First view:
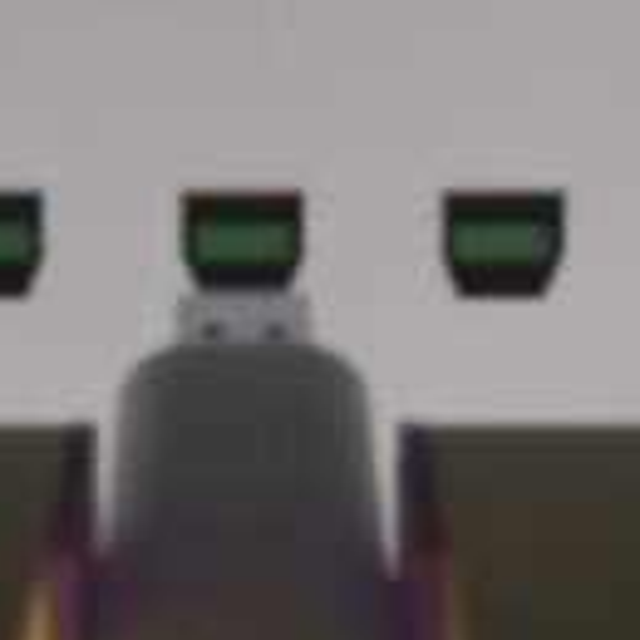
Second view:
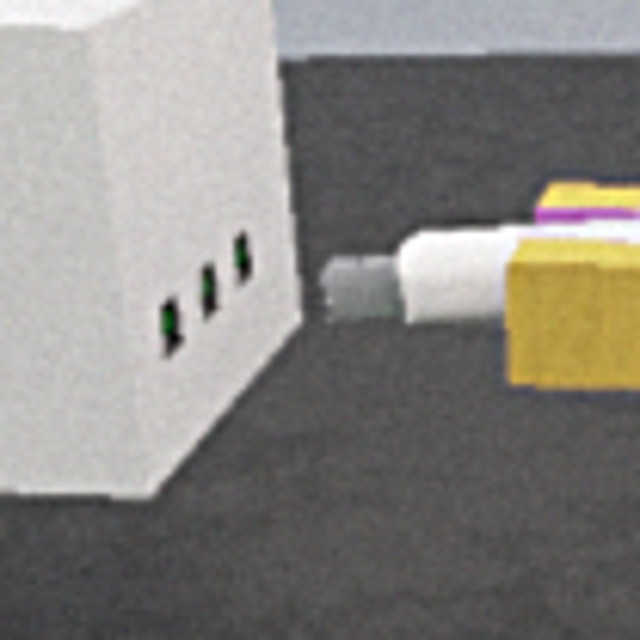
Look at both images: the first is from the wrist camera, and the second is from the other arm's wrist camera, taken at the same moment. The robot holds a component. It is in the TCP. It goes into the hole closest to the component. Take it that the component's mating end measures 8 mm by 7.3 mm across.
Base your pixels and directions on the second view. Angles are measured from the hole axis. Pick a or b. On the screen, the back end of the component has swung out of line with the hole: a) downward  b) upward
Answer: b
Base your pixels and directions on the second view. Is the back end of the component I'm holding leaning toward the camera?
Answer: Yes.
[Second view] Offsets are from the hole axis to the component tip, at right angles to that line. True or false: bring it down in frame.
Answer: True
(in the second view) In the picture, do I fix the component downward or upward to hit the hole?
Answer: Fix it downward in the picture.
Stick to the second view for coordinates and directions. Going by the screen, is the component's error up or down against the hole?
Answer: The error is up on the screen.
